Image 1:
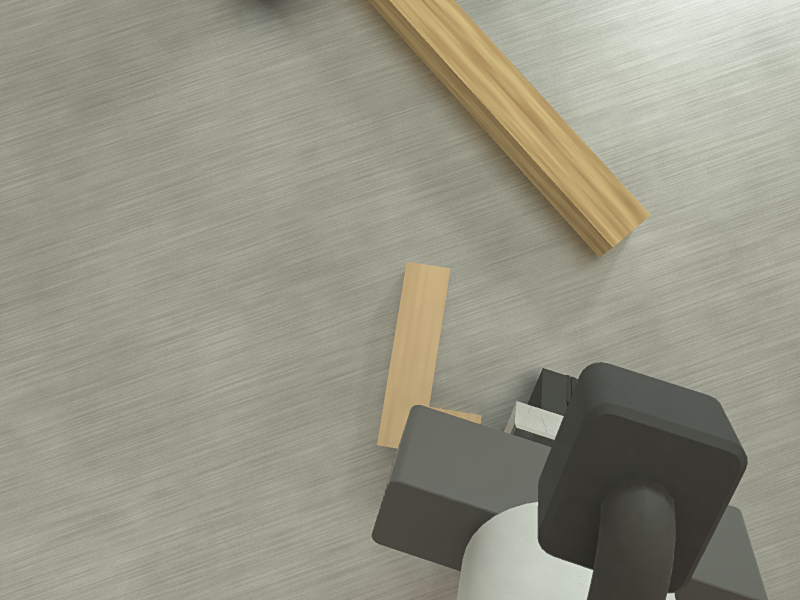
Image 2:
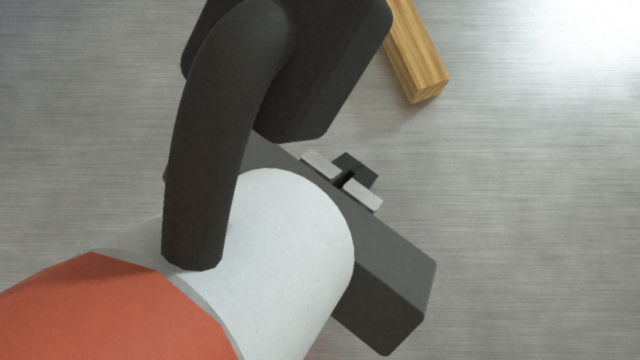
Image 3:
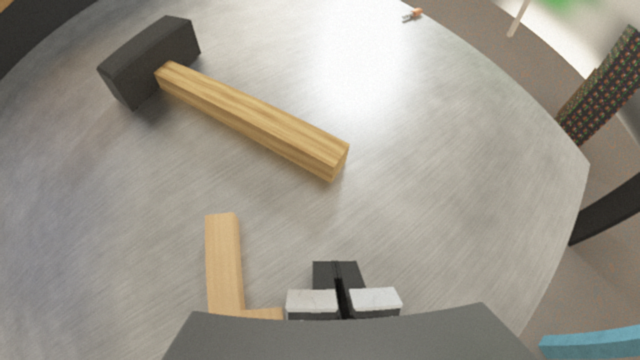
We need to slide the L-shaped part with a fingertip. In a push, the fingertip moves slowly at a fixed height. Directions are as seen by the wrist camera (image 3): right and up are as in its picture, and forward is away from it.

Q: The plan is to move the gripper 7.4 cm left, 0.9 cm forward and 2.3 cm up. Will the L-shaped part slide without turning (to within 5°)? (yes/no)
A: no

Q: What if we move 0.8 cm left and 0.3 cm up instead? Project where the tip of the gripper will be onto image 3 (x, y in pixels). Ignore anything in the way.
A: [320, 270]

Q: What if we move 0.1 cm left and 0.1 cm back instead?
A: [331, 276]

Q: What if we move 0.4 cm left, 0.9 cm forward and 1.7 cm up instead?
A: [327, 245]

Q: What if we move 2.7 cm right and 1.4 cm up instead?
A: [379, 252]

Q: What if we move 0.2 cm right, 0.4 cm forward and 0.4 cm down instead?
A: [336, 279]
